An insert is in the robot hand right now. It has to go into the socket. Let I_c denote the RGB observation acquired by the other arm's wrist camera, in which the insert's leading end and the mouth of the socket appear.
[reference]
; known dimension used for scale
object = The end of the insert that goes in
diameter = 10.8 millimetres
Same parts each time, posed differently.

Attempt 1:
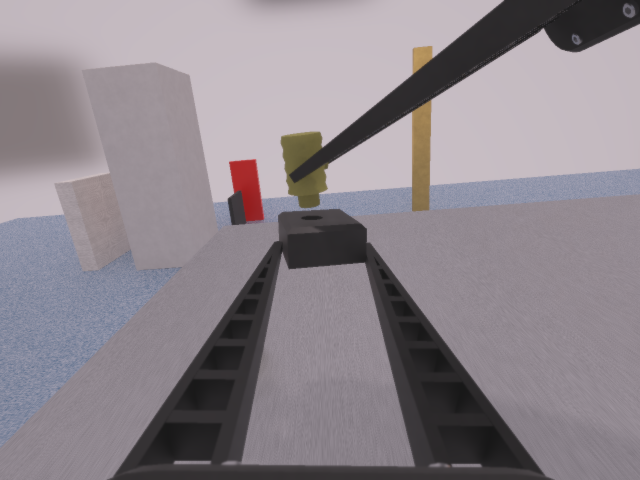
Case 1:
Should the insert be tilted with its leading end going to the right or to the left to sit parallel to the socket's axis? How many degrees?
6 degrees left
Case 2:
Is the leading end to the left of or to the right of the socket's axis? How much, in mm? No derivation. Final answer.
0.9 mm left

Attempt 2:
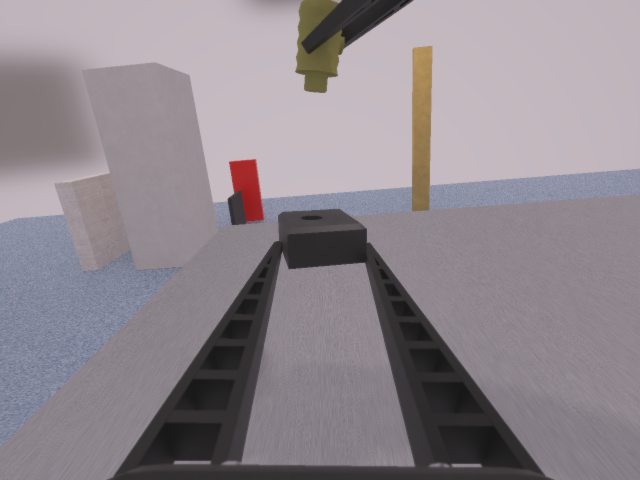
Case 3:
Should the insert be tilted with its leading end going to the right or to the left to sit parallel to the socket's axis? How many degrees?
6 degrees right
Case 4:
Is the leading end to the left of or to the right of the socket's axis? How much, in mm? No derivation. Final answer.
2.8 mm right

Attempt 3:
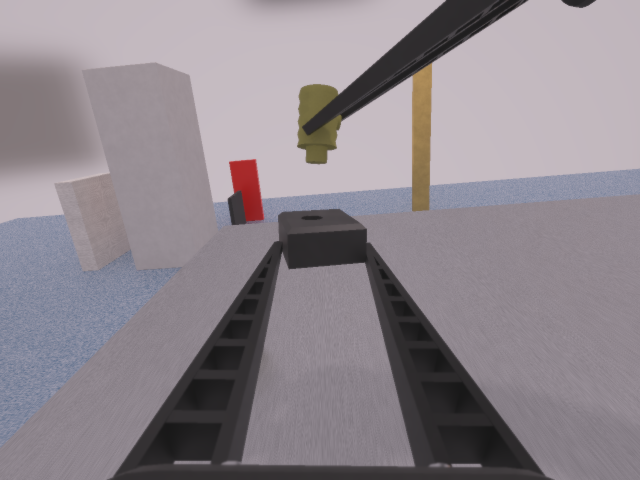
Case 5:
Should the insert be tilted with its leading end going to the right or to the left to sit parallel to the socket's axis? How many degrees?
3 degrees right
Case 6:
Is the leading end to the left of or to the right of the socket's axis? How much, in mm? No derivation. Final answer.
2.8 mm right

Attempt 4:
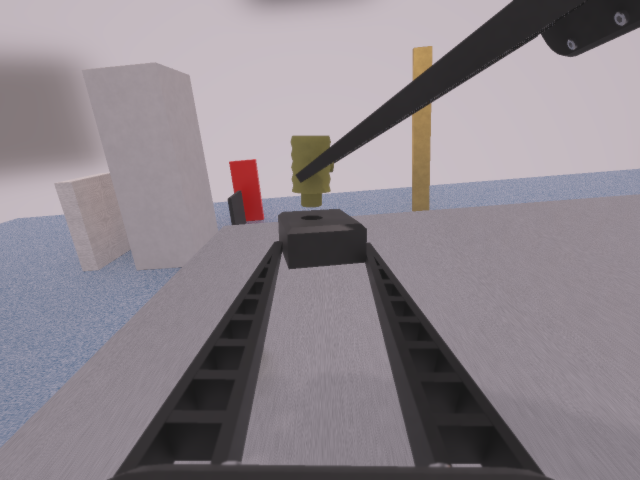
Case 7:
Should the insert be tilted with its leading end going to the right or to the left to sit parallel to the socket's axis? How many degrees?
0 degrees
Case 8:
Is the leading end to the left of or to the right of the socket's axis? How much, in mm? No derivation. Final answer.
0.0 mm

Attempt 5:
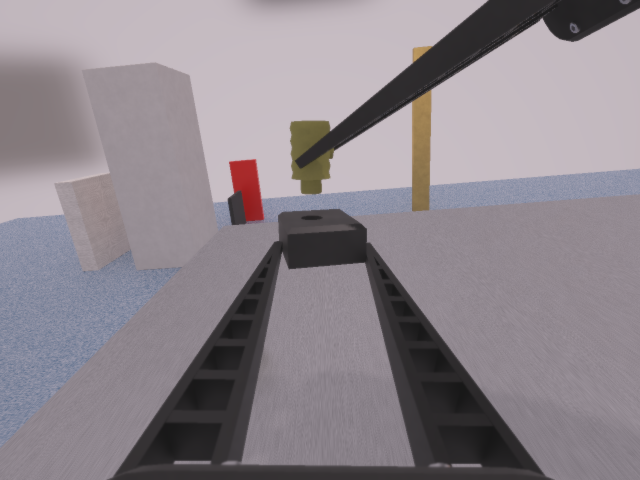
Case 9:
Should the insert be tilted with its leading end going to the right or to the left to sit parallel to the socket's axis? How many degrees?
0 degrees
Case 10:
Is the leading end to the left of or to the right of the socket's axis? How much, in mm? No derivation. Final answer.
0.0 mm

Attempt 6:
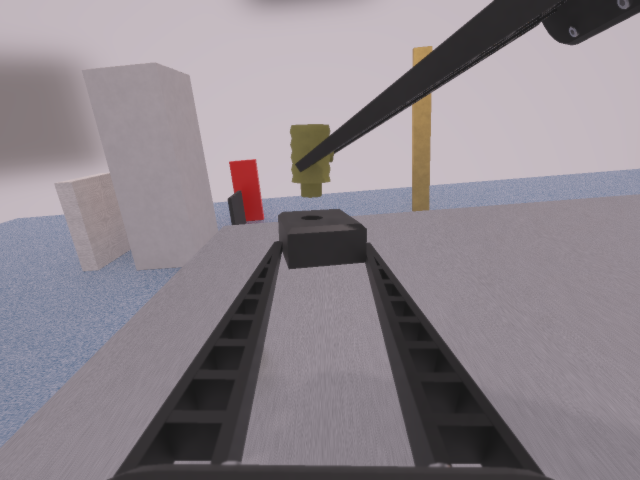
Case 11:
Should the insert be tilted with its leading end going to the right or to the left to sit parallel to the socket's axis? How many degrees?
0 degrees
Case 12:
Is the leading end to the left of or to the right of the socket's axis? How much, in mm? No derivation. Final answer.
0.0 mm

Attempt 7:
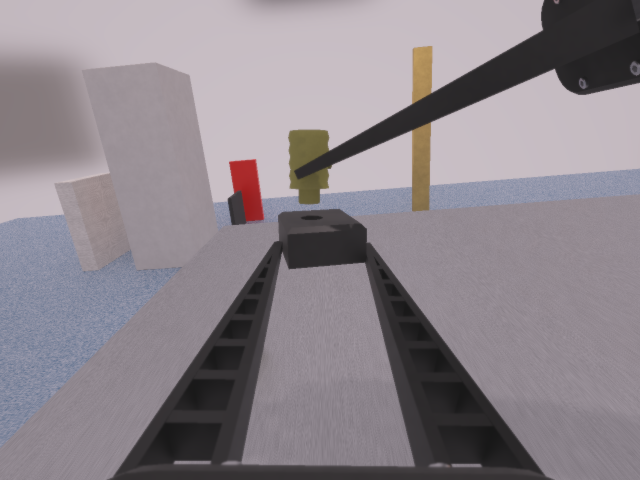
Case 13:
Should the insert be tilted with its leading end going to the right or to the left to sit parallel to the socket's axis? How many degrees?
1 degree right
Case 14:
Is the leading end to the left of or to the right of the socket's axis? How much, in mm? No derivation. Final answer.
1.1 mm left

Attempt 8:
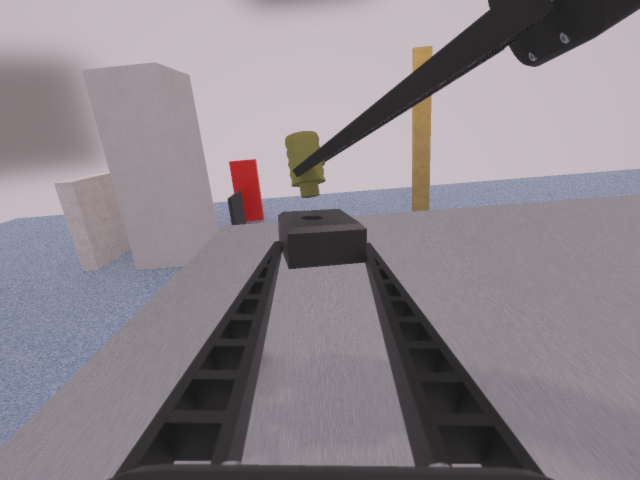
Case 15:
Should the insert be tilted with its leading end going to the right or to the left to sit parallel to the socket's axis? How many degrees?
8 degrees left
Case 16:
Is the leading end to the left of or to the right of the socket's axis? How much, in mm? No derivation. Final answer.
0.4 mm left
